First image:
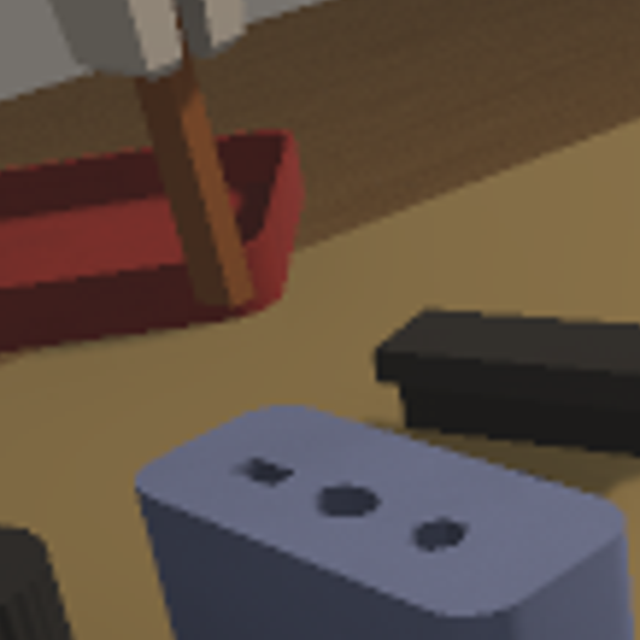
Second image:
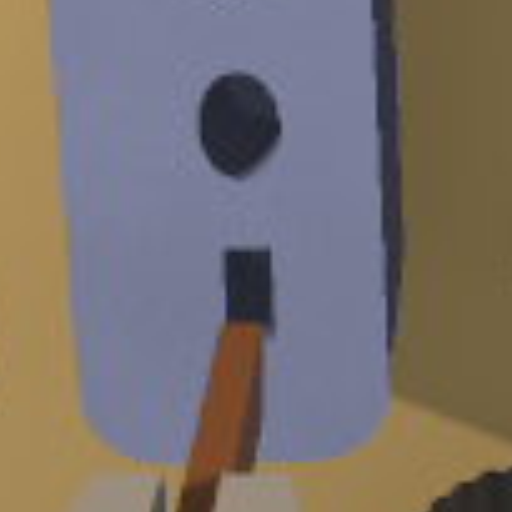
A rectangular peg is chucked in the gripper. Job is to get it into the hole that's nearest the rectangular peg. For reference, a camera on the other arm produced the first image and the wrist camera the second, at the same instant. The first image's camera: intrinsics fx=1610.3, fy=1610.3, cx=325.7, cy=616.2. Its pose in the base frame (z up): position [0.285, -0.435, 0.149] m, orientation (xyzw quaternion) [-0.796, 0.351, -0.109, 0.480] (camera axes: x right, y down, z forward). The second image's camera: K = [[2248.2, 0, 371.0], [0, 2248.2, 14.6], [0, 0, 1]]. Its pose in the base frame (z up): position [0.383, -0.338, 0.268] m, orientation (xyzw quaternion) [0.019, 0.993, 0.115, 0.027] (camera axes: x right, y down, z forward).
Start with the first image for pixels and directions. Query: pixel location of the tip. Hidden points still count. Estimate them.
(225, 299)
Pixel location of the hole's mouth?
(262, 471)
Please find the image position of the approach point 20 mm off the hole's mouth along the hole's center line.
(236, 348)
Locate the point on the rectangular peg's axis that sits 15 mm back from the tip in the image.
(196, 193)
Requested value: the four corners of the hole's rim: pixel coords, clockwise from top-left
(228, 470), (253, 457), (297, 472), (271, 486)
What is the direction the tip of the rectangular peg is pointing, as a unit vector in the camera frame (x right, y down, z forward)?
[0.24, 0.87, 0.43]
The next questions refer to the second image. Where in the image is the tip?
(242, 366)
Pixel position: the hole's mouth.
(249, 293)
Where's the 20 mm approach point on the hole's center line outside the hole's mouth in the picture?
(228, 365)
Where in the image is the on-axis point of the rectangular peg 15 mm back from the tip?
(225, 450)
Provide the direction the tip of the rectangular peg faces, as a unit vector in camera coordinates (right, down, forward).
[0.05, -0.34, 0.94]
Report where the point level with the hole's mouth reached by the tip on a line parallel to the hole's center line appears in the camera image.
(271, 261)
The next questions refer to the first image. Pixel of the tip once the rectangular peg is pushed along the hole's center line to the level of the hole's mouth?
(264, 484)
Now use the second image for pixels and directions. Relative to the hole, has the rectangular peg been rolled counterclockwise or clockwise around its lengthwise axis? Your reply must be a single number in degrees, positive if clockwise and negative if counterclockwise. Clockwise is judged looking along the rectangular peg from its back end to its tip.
2
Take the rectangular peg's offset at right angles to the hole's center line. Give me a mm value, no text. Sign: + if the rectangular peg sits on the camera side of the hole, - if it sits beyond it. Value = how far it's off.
4.1
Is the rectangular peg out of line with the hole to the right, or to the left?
right
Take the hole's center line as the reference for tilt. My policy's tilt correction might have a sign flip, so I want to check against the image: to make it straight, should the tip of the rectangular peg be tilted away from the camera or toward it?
The tip should be tilted away from the camera.
